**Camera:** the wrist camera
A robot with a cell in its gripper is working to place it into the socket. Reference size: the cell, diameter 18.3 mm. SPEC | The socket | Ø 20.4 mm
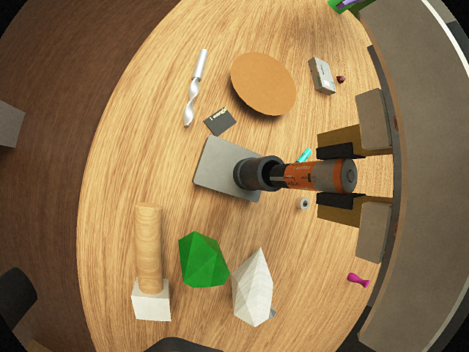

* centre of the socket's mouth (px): (273, 173)
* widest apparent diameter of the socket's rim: 25 px
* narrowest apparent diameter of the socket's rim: 21 px
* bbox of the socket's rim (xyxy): [262, 160, 283, 186]
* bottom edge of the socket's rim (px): (273, 186)
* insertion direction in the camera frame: [-0.34, 0.00, 0.94]
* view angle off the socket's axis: 32.9 degrees
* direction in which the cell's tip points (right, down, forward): [-0.34, 0.00, 0.94]
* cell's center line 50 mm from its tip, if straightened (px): (328, 176)
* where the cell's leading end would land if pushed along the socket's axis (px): (277, 176)
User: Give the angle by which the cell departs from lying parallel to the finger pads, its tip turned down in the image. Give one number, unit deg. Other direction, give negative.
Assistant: 0.0
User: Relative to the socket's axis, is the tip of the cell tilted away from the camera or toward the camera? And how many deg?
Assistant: 0.0 degrees
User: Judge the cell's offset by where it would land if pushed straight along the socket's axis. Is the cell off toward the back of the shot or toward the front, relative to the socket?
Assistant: Toward the back
